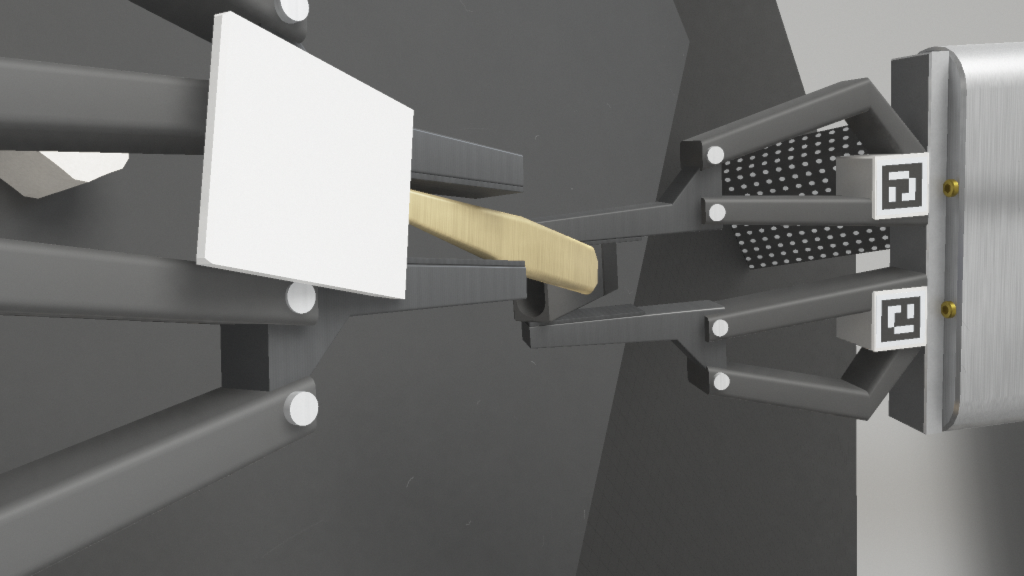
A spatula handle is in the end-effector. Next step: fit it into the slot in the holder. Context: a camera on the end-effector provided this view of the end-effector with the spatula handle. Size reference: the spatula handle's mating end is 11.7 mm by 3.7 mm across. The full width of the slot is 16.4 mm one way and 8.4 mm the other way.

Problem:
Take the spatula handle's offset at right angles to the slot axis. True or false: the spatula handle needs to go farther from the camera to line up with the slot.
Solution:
True
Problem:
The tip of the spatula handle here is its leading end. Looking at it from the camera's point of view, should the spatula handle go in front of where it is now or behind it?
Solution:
behind
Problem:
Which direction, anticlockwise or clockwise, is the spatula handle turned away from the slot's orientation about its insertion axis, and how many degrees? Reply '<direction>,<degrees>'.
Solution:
anticlockwise,3
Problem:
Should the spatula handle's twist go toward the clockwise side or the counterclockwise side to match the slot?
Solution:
clockwise
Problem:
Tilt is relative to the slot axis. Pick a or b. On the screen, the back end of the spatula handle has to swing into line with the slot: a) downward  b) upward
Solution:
a
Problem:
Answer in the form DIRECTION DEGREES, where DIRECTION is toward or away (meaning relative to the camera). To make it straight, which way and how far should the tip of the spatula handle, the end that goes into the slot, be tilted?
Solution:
toward 7
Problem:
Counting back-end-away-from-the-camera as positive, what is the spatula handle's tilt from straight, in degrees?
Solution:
-7 degrees
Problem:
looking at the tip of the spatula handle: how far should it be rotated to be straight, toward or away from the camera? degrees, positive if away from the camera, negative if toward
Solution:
-7°
